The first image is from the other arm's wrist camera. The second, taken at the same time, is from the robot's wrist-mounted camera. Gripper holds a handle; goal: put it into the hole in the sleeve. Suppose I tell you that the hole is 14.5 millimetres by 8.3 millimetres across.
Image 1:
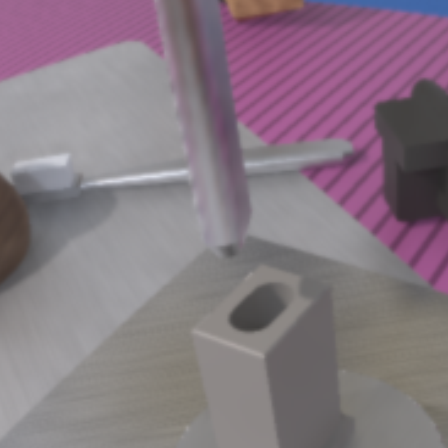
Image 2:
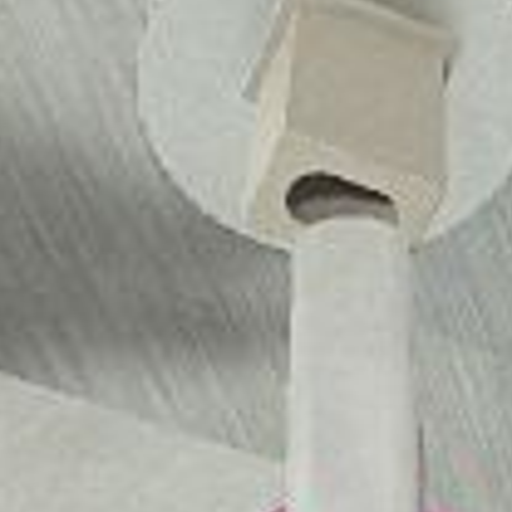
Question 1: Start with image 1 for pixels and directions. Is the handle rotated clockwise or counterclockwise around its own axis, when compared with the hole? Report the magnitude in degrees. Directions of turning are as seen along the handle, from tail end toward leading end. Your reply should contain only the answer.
Counterclockwise, 24°

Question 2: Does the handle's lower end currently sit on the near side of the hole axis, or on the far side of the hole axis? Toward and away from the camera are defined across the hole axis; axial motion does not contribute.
Far side

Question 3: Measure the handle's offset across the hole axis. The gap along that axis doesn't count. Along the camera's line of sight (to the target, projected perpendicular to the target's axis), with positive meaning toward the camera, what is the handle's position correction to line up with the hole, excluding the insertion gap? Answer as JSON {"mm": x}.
{"mm": 2.7}

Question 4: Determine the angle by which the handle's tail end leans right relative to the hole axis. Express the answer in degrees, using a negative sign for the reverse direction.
-1

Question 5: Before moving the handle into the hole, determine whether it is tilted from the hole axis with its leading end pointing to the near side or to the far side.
Near side

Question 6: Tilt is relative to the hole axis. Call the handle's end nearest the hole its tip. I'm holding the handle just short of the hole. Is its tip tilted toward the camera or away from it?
Toward the camera.

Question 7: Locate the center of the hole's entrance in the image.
[262, 306]

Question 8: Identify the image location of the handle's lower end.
[231, 244]

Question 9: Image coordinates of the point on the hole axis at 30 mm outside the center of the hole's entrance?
[240, 156]

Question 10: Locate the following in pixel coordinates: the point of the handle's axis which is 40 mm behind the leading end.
[190, 18]

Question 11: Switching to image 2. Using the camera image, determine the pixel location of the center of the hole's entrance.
[342, 208]

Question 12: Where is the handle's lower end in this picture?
[351, 232]

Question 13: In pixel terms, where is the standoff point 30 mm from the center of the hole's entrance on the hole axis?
[333, 351]

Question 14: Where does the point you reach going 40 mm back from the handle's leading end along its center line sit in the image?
[355, 437]

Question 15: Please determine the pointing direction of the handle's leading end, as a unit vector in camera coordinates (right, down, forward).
[-0.04, -0.56, 0.83]

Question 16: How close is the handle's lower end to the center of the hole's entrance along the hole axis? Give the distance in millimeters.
12.1 mm

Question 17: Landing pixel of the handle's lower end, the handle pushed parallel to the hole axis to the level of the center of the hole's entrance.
[354, 179]

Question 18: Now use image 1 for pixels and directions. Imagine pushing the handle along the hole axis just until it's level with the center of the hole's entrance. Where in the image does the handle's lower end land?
[240, 300]
